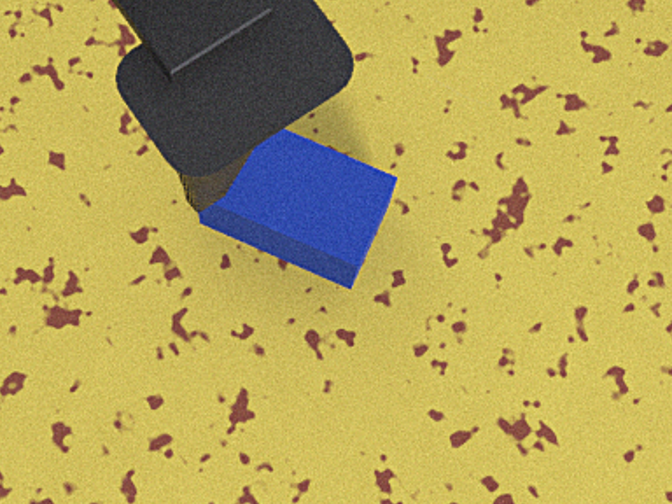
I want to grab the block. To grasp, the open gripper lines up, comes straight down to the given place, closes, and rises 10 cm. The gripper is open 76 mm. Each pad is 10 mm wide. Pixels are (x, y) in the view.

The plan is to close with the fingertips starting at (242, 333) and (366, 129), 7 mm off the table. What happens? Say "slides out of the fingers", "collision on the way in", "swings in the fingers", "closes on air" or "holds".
holds
